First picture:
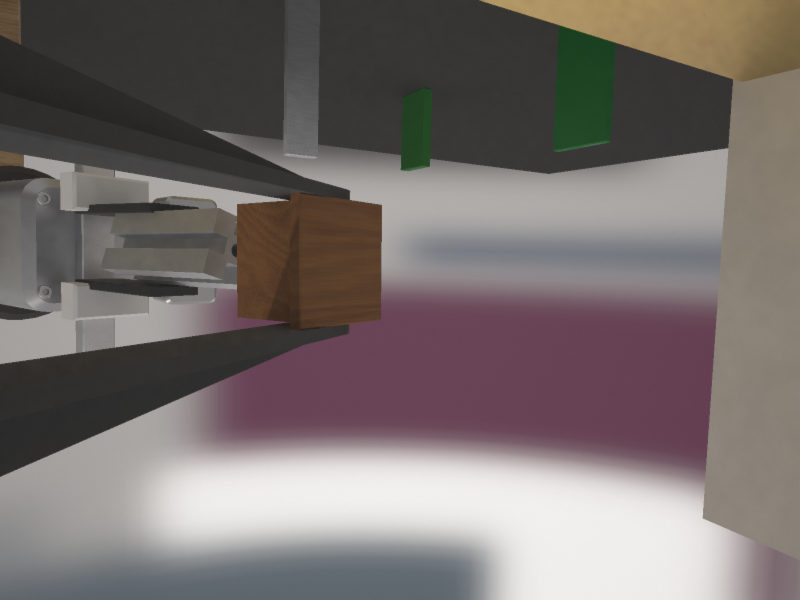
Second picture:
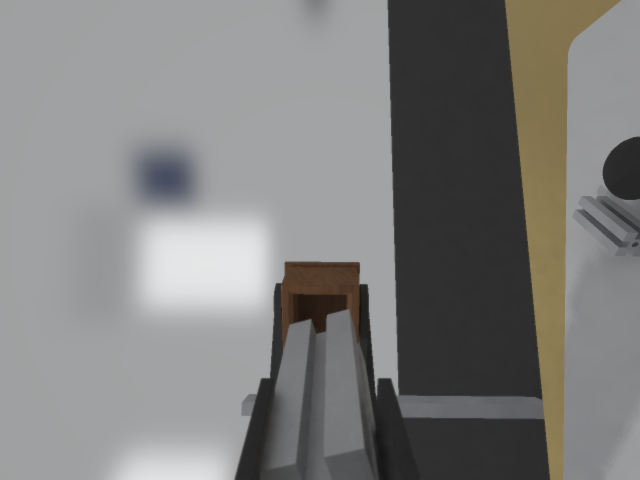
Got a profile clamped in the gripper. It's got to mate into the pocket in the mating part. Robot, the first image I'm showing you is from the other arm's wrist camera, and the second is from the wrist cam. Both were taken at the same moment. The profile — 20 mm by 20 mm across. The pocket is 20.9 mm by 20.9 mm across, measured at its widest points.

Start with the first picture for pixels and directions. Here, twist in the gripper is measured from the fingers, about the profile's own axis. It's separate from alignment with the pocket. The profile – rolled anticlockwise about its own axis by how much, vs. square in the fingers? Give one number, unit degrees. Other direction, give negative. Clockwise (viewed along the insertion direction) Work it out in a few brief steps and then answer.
Across its tip, its midline runs from (229, 282) to (244, 219)
Square in the fingers, that would run from (237, 283) to (237, 217)
So it's rolled about 17° anticlockwise
Final answer: 17

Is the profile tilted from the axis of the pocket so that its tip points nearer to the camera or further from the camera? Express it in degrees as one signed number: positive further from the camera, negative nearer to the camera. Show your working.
Tip at (237, 250)
50 mm back along its center line: (141, 249)
If it were straight, that would be at (143, 250)
The difference has a component of 1.8 px nearer to the camera
At about 2.64 px/mm, that's 1.8 / 2.64 = 0.7 mm
Its back end leans asin(0.7 / 50) = 1° that way, so its tip points further from the camera
Final answer: 1

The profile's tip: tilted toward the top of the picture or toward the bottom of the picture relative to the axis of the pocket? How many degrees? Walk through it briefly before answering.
Tip at (237, 250)
50 mm back along its center line: (141, 249)
If it were straight, that would be at (143, 250)
The difference has a component of 1.1 px toward the top of the picture
At about 2.83 px/mm, that's 1.1 / 2.83 = 0.4 mm
Its back end leans asin(0.4 / 50) = 0° that way
Final answer: 0°

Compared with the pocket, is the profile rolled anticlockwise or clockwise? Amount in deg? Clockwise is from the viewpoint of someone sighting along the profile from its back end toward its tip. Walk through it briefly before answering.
Across its tip, its midline runs from (229, 282) to (244, 219)
Matched to the pocket, that would run from (237, 283) to (237, 217)
So it's rolled about 17° anticlockwise
Final answer: 17° anticlockwise

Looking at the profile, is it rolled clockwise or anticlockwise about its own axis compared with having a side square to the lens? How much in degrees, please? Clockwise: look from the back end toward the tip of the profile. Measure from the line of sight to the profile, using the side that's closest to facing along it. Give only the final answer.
18° anticlockwise

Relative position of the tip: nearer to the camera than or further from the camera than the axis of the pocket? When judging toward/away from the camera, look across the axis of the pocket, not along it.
Further
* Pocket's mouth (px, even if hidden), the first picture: (278, 261)
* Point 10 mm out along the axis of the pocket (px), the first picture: (254, 261)
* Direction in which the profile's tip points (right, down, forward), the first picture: [0.83, 0.05, -0.55]
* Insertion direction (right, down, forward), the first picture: [0.82, 0.04, -0.56]
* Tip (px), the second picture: (327, 343)
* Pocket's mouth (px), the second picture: (320, 321)
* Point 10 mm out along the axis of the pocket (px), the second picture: (319, 334)
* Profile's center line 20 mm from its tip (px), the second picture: (327, 382)
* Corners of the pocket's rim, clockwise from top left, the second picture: (292, 295), (348, 296), (347, 346), (293, 345)
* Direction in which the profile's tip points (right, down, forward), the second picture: [0.02, -0.27, 0.96]
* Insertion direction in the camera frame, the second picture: [0.03, -0.25, 0.97]
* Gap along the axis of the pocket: 20.4 mm
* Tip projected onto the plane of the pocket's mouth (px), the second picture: (328, 315)
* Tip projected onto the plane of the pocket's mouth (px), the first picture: (284, 250)
